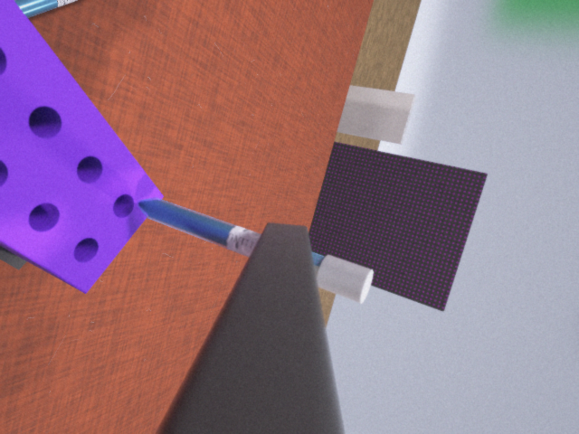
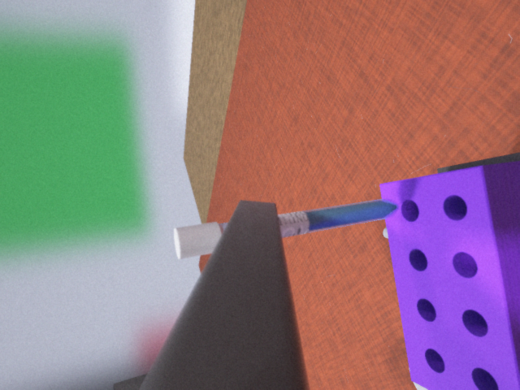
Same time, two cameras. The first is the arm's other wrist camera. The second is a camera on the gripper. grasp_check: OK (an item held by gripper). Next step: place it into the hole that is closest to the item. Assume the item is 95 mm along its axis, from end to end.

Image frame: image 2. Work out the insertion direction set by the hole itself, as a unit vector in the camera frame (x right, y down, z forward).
[0.92, -0.12, 0.38]

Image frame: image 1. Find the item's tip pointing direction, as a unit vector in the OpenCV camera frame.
[-0.87, -0.27, 0.41]

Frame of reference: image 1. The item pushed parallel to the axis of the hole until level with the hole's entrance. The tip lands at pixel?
(134, 201)

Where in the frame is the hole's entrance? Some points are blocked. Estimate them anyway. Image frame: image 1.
(123, 206)

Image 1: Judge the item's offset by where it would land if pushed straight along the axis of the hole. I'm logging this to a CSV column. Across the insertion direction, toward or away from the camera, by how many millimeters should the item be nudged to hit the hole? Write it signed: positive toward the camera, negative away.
4

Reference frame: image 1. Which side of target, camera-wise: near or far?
Far.

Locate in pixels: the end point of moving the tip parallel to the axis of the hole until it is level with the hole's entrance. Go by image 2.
(401, 205)

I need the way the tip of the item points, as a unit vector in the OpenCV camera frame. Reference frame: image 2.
[0.92, -0.12, 0.38]

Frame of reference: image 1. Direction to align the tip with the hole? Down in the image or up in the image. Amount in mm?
Down, 3 mm

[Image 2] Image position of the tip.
(396, 206)

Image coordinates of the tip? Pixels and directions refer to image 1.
(138, 203)

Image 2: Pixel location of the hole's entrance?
(409, 210)

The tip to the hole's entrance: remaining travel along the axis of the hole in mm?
3 mm
